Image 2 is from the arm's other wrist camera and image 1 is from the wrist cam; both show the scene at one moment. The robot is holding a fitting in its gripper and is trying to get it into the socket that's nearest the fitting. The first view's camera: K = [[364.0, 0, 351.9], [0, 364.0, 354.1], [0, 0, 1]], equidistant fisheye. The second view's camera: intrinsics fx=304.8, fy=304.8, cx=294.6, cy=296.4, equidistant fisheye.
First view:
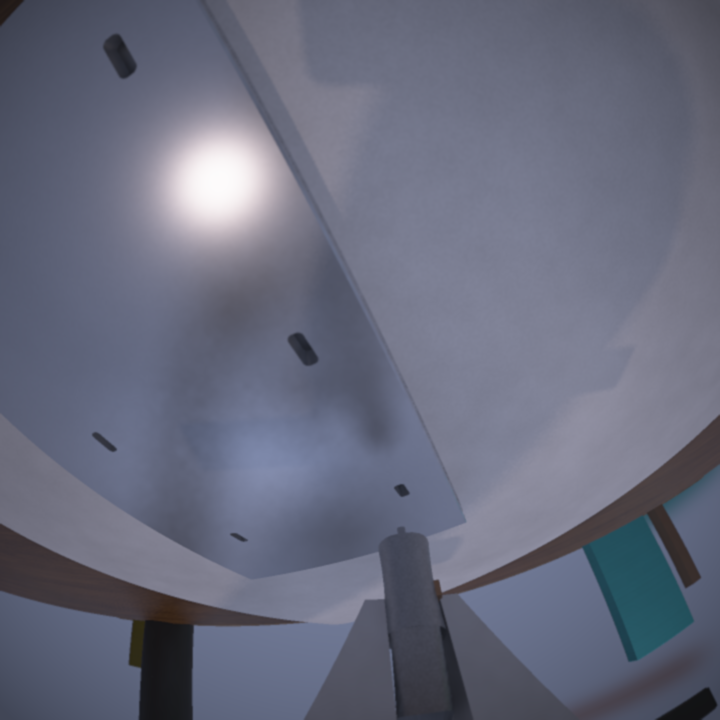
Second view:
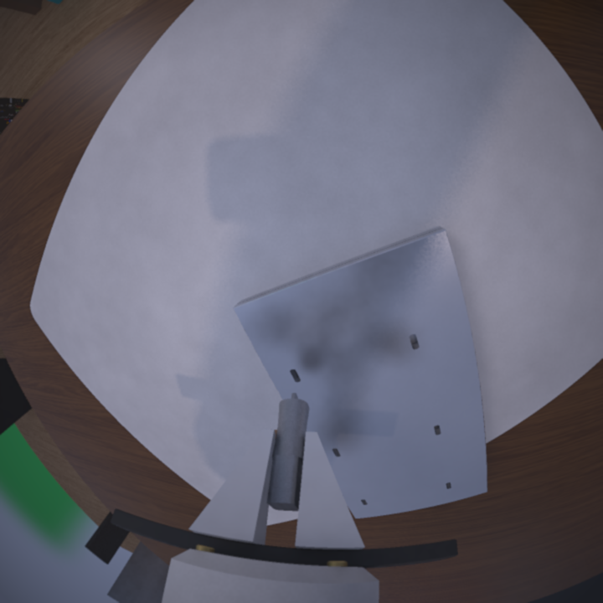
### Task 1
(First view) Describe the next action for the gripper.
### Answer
Swing the fitting's rear end 3 degrees right and 18 degrees away from the camera, pivoting on its tip. Turn it 16 degrees counterclockwise, as seen from its rear end. Move the fitting 2.7 mm right and 1.7 mm away from the camera. Then push it straight in.
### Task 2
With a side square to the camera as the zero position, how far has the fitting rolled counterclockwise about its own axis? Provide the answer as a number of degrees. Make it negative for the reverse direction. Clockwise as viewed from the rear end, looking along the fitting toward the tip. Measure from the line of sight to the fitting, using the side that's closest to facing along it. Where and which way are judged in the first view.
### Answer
-1
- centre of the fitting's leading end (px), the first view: (401, 534)
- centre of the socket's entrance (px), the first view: (402, 490)
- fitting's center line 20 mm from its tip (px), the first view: (410, 601)
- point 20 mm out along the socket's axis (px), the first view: (418, 556)
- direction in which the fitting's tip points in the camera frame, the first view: [0.00, -0.35, 0.94]
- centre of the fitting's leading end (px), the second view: (295, 396)
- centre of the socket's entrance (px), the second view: (295, 375)
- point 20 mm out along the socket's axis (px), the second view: (284, 403)
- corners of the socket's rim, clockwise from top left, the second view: (289, 370), (294, 368), (301, 381), (295, 382)
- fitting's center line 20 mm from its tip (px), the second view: (291, 439)
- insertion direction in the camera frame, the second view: [0.21, -0.35, 0.91]
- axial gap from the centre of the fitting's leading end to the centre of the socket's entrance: 13.6 mm
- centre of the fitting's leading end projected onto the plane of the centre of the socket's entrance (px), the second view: (301, 378)
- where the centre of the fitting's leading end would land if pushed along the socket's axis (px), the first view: (391, 490)
